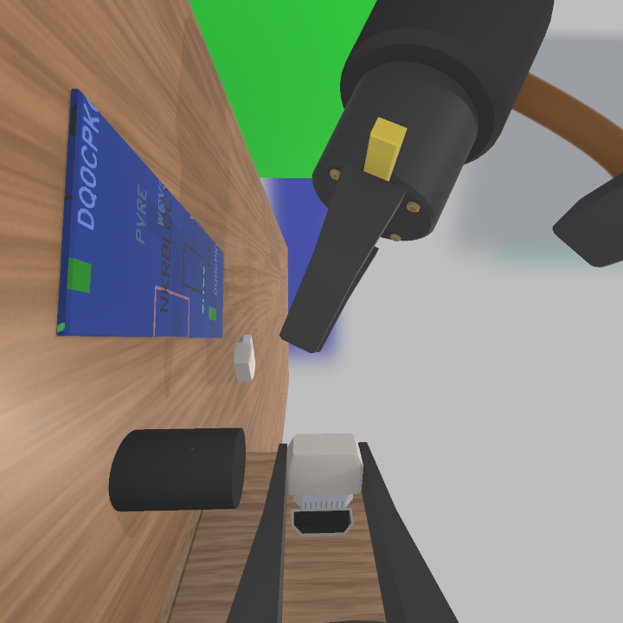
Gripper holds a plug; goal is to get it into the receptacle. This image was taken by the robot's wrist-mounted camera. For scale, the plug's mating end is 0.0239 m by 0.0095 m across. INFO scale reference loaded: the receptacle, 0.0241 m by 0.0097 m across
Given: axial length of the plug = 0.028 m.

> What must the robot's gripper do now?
It's lined up and straight, so guide it straight in.
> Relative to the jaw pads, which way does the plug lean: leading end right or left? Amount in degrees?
0 degrees
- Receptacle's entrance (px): (322, 521)
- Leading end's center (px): (322, 498)
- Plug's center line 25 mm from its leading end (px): (324, 449)
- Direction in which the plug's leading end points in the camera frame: [-0.01, 0.94, 0.35]
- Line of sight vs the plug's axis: 40 degrees
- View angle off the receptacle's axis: 37 degrees
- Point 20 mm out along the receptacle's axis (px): (323, 486)
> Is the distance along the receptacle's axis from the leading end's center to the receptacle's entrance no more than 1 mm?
No
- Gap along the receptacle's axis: 13.4 mm
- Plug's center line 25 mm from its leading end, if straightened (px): (324, 449)
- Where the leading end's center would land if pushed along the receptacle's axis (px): (322, 521)
